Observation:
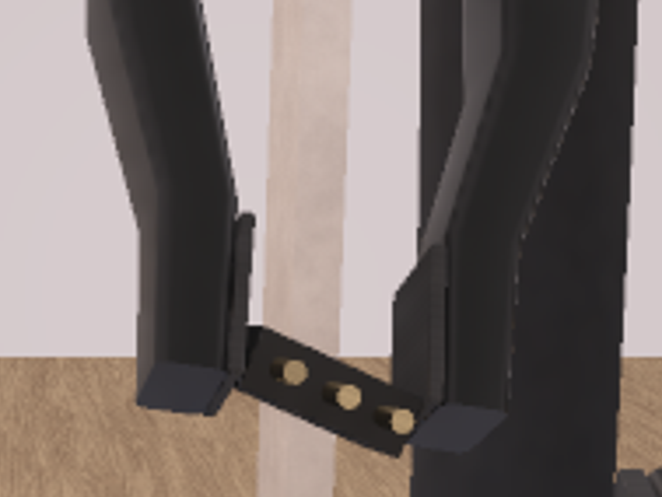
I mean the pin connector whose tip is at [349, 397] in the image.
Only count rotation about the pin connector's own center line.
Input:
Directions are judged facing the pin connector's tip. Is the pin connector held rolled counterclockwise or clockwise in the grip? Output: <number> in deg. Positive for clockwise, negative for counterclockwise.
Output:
16
